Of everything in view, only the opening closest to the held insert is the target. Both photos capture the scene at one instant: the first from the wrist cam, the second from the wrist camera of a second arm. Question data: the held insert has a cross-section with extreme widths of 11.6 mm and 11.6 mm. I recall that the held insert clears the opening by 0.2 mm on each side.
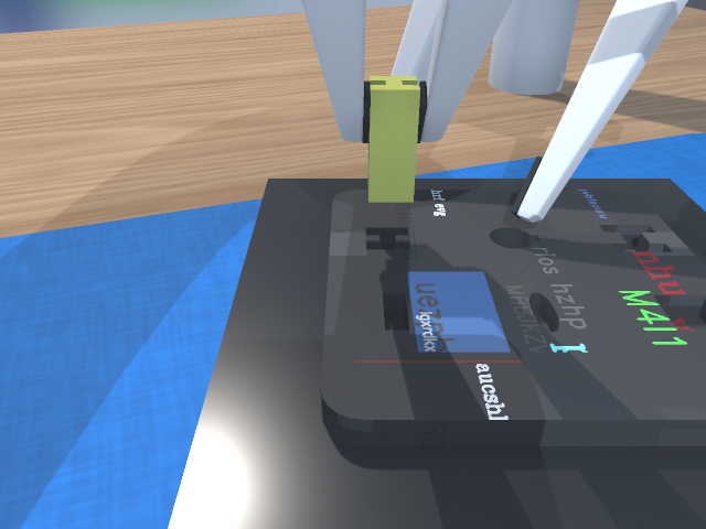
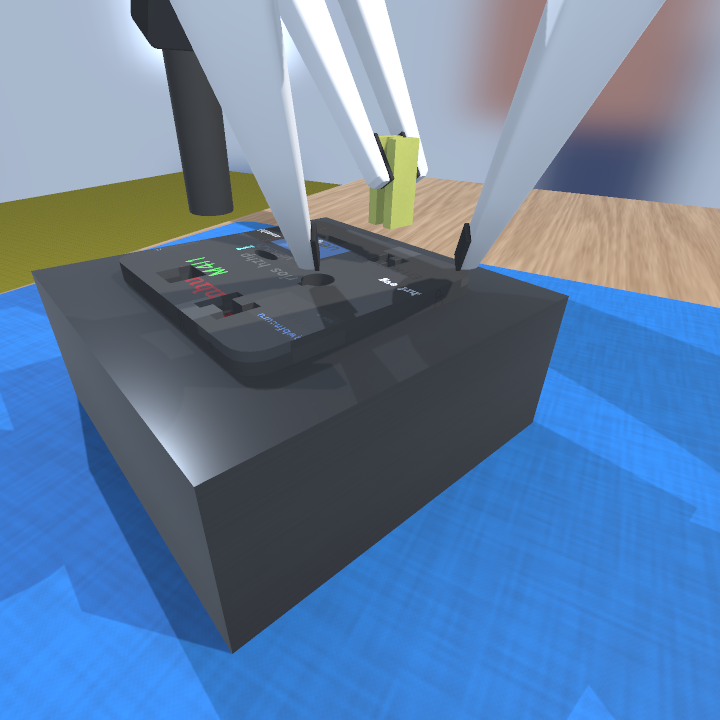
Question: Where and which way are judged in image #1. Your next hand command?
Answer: It's lined up and straight, so slide it straight in.
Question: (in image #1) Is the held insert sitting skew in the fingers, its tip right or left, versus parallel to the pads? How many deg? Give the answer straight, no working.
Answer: Left, 0.1°
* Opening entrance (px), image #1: (388, 237)
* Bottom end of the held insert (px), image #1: (389, 192)
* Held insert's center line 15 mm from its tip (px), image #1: (391, 138)
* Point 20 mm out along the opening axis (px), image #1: (390, 171)
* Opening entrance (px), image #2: (388, 259)
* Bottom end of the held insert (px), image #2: (390, 223)
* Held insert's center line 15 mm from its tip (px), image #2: (392, 181)
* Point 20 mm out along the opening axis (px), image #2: (391, 207)
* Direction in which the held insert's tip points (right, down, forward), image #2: [-0.02, 0.85, 0.52]
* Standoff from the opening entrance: 14.0 mm
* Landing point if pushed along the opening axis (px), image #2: (388, 259)
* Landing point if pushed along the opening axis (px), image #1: (388, 237)
